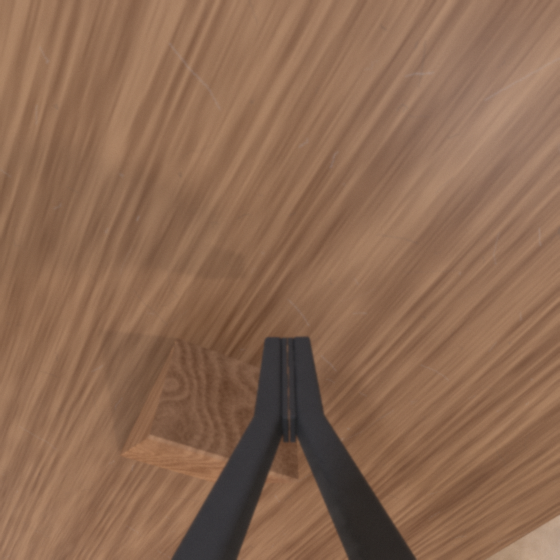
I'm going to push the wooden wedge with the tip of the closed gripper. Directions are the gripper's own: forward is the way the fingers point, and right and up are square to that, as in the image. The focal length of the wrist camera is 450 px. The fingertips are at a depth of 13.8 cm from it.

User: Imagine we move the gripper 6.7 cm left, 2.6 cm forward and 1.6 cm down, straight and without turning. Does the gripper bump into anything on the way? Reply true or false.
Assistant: false

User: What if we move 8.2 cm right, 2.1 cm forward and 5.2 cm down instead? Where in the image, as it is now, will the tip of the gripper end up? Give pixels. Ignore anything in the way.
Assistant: [489, 406]

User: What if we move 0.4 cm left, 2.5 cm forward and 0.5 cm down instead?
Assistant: [274, 312]

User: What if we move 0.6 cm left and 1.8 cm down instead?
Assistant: [271, 391]

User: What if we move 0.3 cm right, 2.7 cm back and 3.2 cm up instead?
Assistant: [300, 322]

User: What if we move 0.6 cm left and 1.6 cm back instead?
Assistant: [265, 389]
